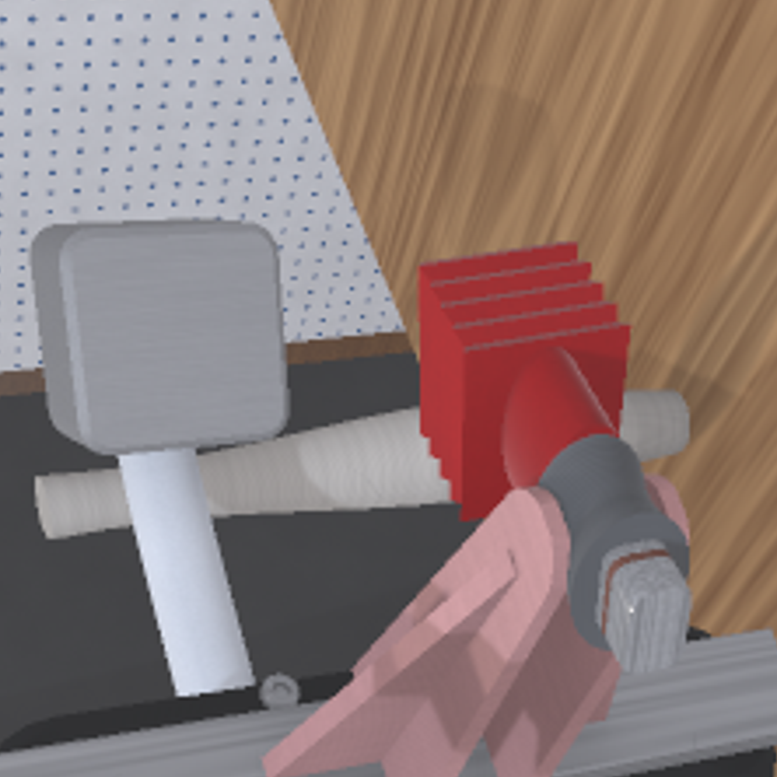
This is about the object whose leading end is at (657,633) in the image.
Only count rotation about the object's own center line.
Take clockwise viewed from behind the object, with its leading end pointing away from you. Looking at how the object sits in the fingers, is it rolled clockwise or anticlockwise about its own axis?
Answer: Clockwise
